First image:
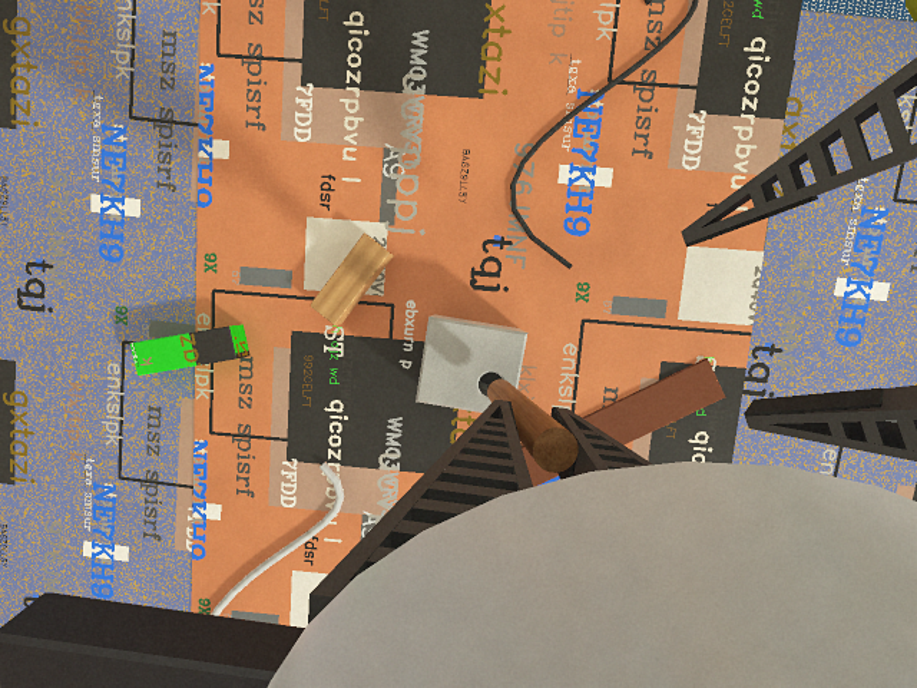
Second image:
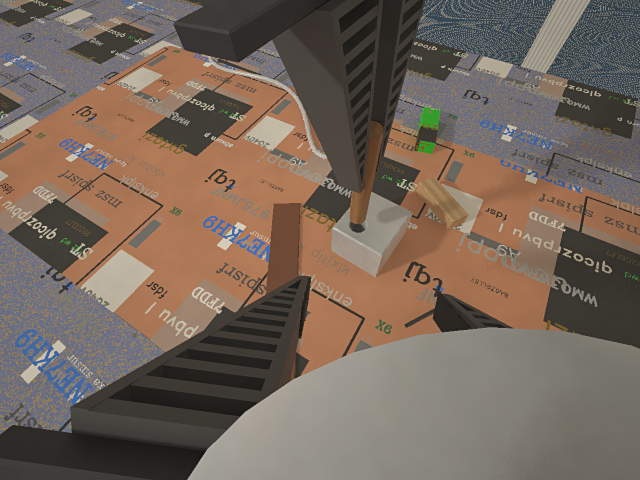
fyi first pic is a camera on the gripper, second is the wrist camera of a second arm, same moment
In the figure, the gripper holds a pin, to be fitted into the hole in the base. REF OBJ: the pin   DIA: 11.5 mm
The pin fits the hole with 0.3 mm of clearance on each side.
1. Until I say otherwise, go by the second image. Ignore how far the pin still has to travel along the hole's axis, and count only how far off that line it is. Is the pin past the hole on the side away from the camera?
No
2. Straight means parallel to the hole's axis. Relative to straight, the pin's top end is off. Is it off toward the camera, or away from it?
toward
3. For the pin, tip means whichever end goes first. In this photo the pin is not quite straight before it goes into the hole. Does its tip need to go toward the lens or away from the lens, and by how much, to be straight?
Toward the lens, 6°
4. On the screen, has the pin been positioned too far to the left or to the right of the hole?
It has been positioned too far to the left.
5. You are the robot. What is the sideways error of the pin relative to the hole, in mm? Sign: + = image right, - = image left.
-1.2 mm
